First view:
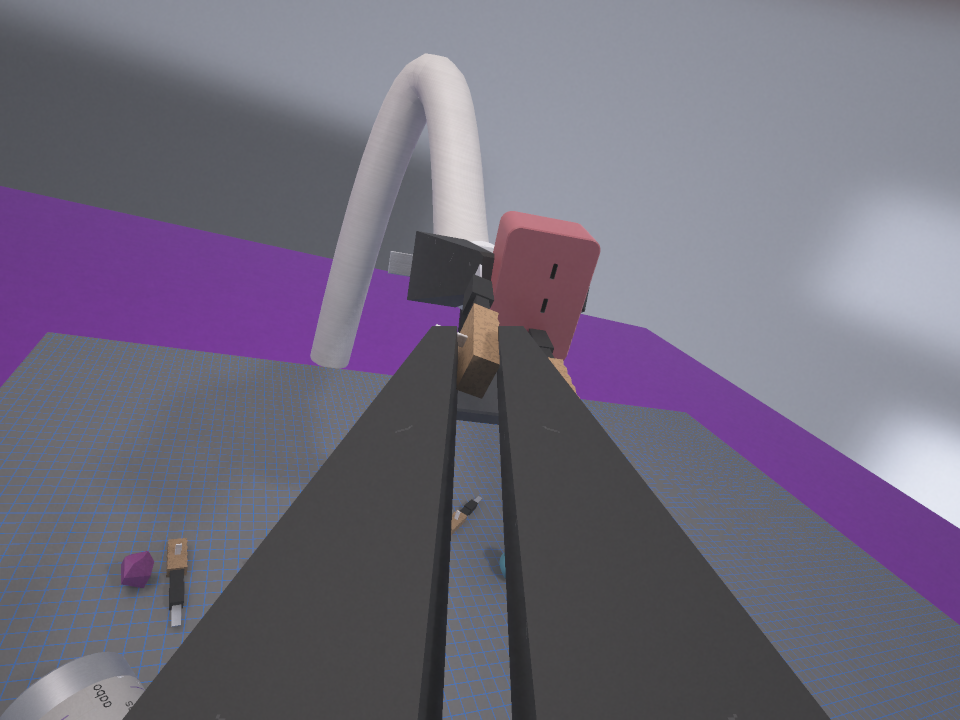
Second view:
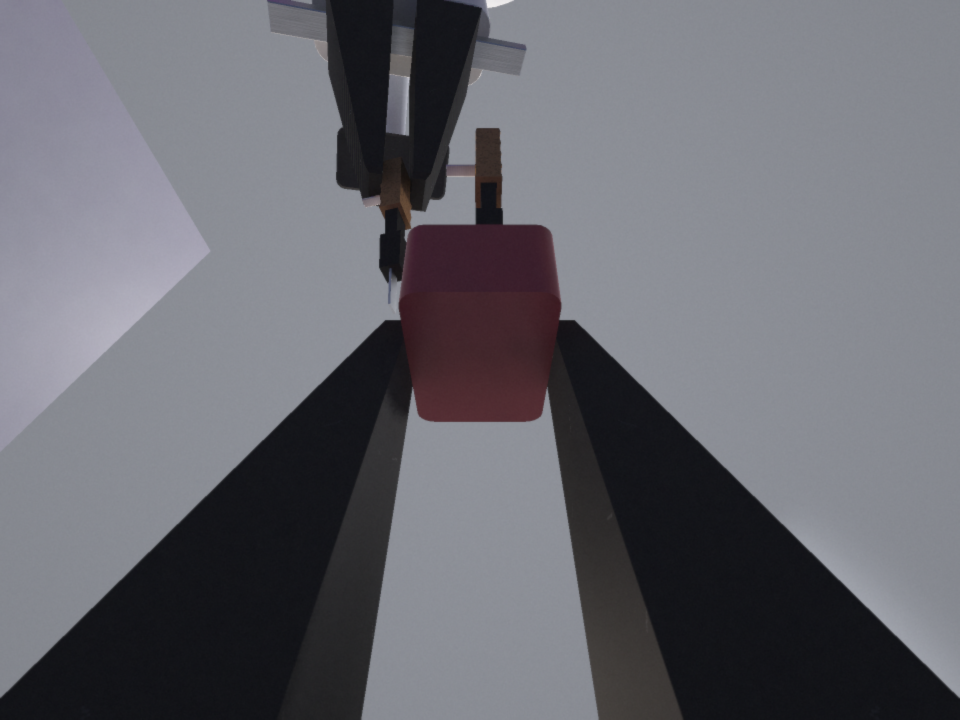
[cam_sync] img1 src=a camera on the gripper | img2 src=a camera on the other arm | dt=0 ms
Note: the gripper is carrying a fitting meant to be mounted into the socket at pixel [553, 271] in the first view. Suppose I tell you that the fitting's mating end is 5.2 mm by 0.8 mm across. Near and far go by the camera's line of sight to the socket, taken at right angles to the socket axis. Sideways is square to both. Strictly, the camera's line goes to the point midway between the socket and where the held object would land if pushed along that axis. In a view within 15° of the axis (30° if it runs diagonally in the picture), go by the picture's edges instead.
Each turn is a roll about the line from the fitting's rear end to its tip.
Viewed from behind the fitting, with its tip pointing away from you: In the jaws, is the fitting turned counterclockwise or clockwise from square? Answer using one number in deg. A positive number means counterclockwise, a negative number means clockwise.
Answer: -24

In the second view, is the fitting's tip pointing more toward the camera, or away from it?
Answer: Toward

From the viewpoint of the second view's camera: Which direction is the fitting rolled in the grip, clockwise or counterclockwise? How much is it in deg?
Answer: 24 degrees counterclockwise

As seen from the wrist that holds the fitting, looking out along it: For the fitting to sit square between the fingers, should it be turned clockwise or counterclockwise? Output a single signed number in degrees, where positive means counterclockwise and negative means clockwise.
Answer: 24
